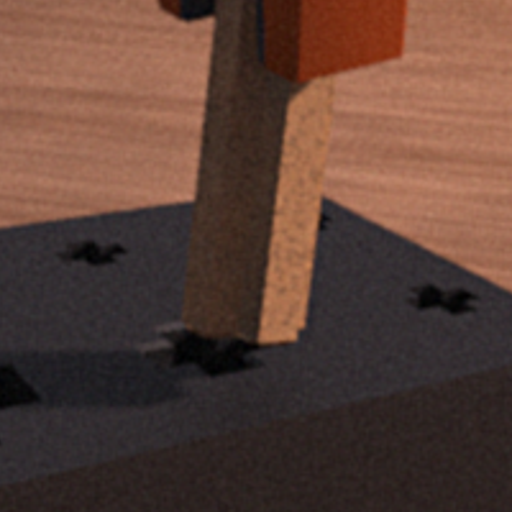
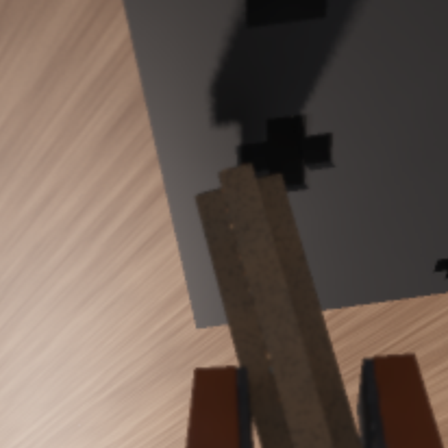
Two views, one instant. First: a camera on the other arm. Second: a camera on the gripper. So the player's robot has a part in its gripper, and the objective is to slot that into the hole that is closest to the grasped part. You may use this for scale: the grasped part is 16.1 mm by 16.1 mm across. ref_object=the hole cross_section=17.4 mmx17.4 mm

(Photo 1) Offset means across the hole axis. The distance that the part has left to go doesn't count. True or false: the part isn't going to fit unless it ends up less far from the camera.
False
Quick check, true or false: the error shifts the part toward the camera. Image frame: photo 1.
True
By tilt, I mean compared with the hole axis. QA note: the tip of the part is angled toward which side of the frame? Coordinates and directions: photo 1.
Left
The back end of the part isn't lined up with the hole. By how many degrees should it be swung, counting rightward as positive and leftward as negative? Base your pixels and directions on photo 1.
-5°
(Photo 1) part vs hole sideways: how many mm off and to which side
4.8 mm, right
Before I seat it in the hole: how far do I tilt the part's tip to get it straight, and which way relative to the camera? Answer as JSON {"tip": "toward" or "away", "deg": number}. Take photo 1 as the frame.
{"tip": "away", "deg": 10}
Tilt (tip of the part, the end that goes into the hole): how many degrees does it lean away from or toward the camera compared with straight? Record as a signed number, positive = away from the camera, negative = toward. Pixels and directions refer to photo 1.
-10°
